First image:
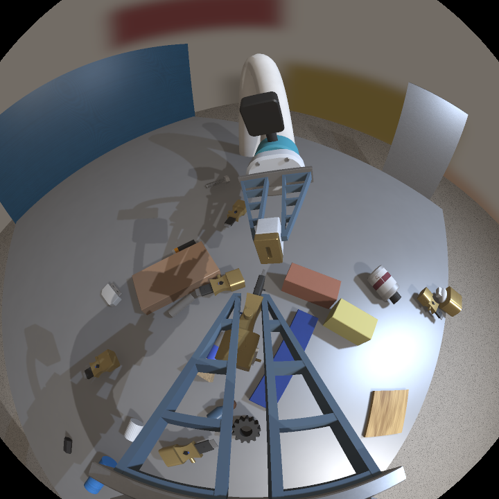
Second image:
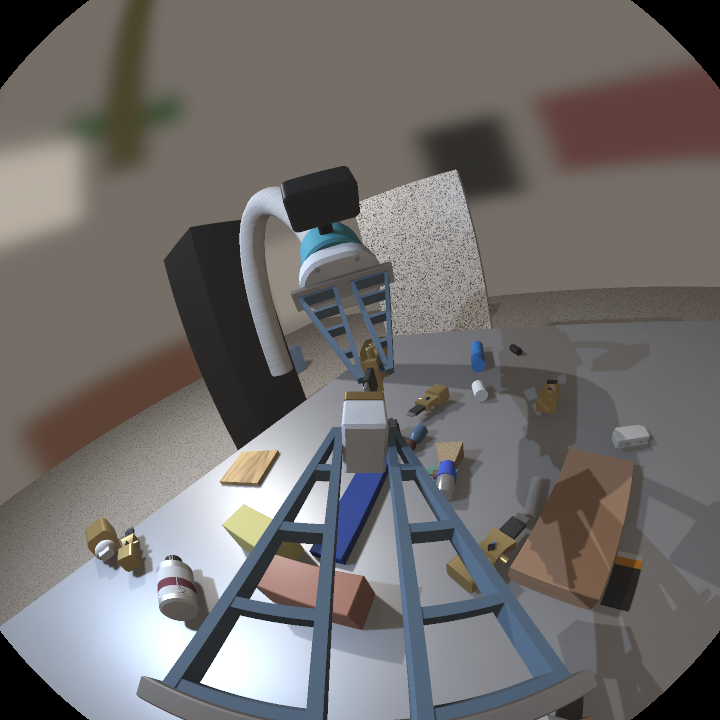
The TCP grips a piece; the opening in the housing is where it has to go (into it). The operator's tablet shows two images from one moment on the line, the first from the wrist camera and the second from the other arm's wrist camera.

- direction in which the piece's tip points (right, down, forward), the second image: [-0.16, 0.38, -0.91]
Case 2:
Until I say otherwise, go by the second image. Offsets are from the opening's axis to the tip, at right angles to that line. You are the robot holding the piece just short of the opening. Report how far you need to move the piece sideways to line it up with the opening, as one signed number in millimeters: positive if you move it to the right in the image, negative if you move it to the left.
-1.9 mm
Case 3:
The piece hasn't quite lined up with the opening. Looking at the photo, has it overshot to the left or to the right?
It has overshot to the right.
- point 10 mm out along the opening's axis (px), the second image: (363, 403)
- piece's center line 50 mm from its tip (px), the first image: (239, 347)
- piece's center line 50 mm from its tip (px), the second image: (377, 358)
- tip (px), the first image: (263, 273)
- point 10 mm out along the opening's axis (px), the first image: (267, 263)
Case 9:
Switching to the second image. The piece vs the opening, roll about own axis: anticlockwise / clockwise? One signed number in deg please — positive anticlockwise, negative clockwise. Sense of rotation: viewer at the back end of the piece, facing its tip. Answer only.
-15.8
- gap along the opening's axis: 18.0 mm
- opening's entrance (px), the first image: (268, 252)
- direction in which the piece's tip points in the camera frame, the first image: [0.29, -0.73, 0.62]
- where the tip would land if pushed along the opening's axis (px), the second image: (368, 416)
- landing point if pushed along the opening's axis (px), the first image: (266, 253)
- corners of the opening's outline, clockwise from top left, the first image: (265, 247), (269, 247), (272, 257), (268, 258)
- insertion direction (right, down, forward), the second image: [0.00, 0.39, -0.92]
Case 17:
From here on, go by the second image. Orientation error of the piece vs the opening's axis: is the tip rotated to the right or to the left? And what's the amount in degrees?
left, 9.1 degrees
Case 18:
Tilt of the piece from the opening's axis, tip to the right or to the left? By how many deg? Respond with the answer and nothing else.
left, 9.1 degrees
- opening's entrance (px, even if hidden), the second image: (364, 415)
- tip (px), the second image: (367, 396)
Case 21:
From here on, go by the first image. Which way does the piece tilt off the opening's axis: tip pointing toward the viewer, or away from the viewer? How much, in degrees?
toward, 2.5 degrees
